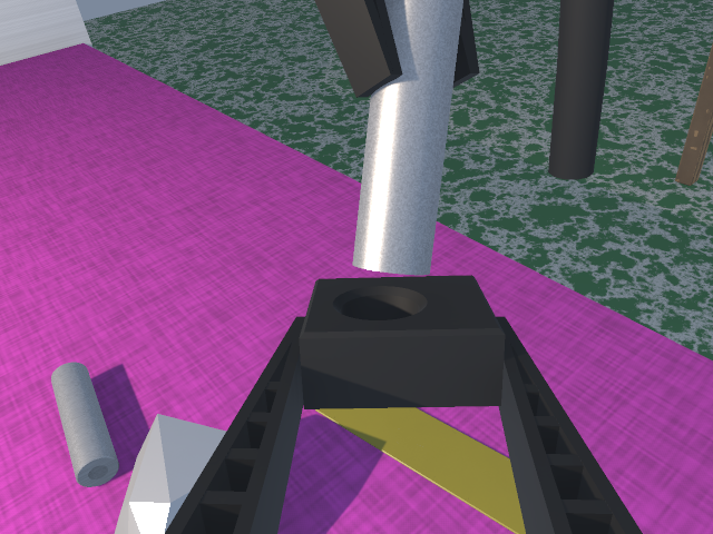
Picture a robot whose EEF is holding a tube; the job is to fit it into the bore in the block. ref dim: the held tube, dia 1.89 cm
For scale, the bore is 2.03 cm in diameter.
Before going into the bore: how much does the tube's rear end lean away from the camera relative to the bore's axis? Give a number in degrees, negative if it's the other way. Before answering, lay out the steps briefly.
If it were straight, the tube would be seen about 72° from end-on
It's seen about 84° from end-on
Its rear end leans 84 - 72 = 12° farther from the camera, so its tip points closer to the camera
Final answer: 12
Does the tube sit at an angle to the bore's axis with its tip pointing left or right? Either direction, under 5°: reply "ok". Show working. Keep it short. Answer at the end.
Tip at (391, 268)
50 mm back along its center line: (415, 58)
If it were straight, that would be at (387, 50)
The difference has a component of 29.7 px right
At about 4.44 px/mm, that's 29.7 / 4.44 = 6.7 mm
Its rear end leans asin(6.7 / 50) = 8° that way, so its tip points left
Final answer: left
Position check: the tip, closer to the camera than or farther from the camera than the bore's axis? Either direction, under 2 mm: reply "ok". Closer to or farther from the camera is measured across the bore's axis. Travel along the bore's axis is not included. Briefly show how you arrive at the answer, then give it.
Tip at (391, 268), bore at (379, 301)
Gap along the axis ≈ 10.0 mm
Pushed straight in, it lands at (391, 307)
Its miss has a component of 5.3 px closer to the camera
Scale that way ≈ 1.45 px/mm
Offset = 5.3 / 1.45 = 3.7 mm
Final answer: closer
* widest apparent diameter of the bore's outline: 79 px
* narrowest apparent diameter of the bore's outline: 29 px
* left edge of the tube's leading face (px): (352, 264)
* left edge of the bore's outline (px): (340, 302)
